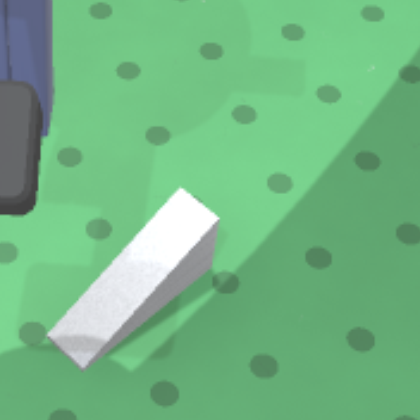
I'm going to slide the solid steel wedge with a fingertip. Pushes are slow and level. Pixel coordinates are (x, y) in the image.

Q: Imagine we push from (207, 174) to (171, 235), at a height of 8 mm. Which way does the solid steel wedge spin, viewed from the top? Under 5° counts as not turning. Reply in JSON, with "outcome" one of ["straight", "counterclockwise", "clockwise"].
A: {"outcome": "straight"}
